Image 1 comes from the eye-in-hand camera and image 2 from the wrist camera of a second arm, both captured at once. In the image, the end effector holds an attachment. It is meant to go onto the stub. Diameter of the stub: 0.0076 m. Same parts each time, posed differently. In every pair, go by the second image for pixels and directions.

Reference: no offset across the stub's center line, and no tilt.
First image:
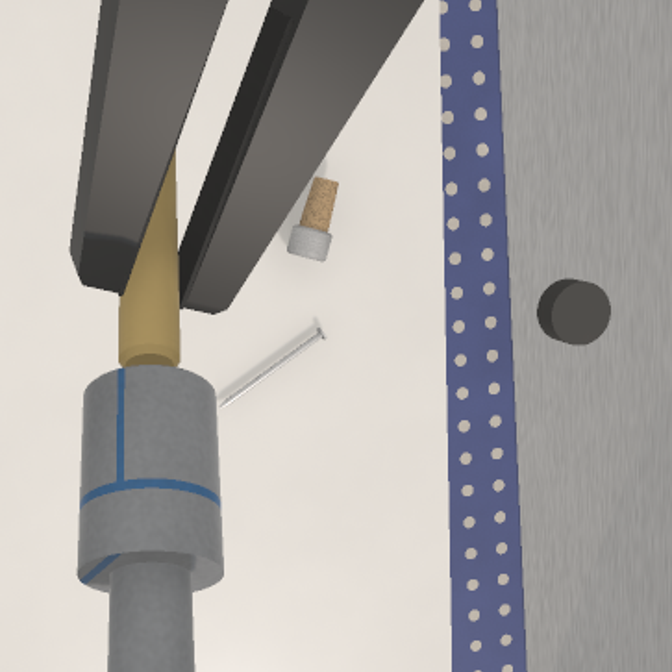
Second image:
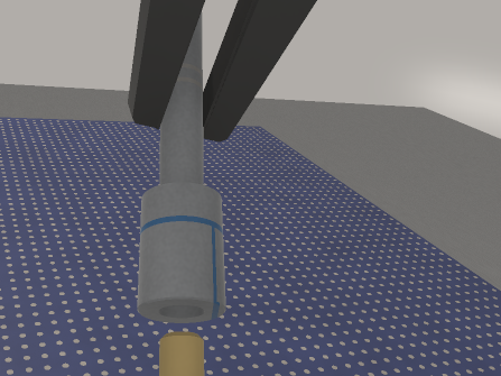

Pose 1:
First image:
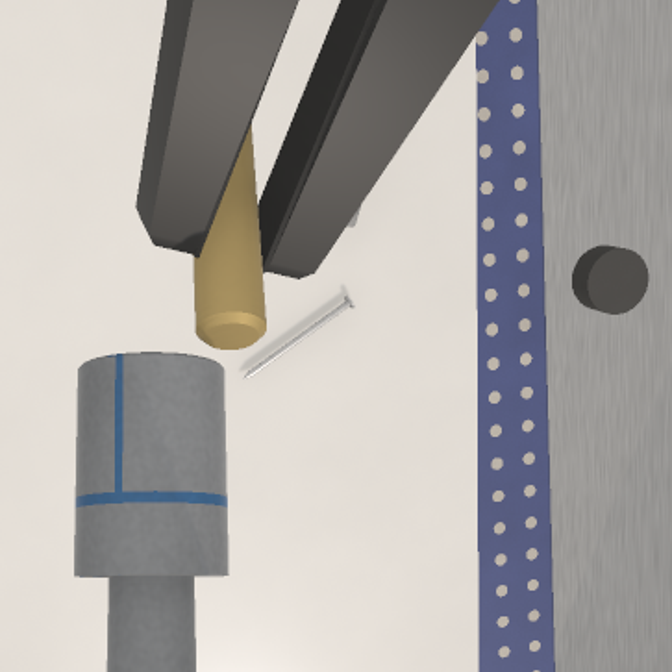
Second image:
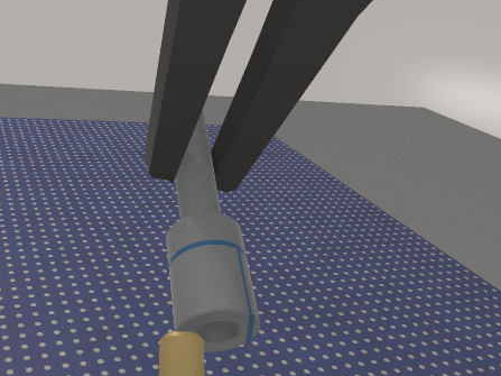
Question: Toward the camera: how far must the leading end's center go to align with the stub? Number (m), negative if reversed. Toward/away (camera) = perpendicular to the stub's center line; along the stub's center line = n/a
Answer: 0.0063

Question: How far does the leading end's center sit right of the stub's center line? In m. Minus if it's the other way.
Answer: 0.0065

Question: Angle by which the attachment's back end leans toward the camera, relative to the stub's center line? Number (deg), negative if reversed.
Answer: -14

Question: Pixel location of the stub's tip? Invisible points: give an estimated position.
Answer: (181, 335)

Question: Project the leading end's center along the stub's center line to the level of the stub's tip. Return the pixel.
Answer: (218, 344)

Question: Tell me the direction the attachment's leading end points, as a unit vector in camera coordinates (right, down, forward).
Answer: [0.10, 0.69, -0.72]
